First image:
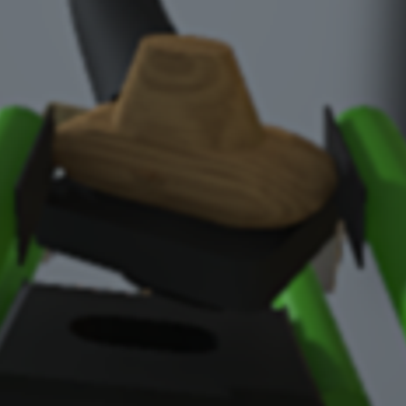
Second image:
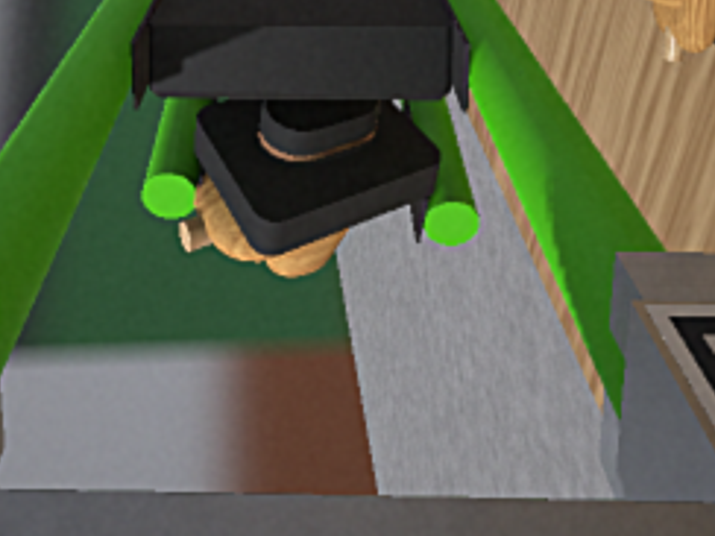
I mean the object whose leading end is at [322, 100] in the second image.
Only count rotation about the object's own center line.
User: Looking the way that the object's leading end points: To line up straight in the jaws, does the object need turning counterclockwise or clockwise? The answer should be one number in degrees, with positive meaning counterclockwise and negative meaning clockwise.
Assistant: 30

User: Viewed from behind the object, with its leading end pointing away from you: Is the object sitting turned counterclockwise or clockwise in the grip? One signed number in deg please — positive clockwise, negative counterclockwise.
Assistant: 30
